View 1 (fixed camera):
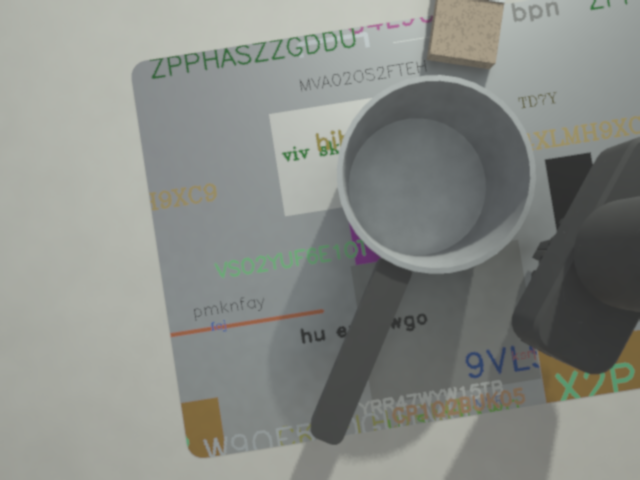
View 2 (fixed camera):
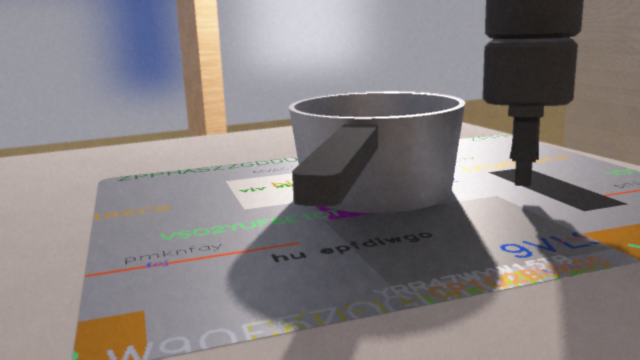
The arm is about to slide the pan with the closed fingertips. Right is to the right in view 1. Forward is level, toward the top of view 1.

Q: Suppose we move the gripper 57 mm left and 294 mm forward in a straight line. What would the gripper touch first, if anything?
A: The pan
